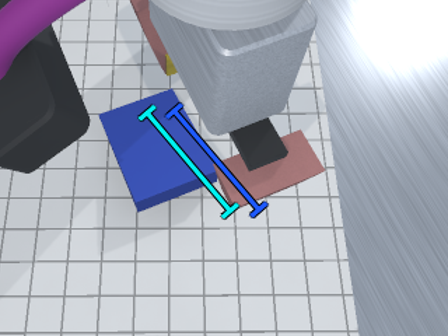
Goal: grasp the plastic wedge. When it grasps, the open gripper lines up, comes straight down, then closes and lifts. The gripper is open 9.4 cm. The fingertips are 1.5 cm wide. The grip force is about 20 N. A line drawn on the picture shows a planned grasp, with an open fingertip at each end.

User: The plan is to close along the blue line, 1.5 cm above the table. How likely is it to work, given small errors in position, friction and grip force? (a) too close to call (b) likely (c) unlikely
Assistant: c
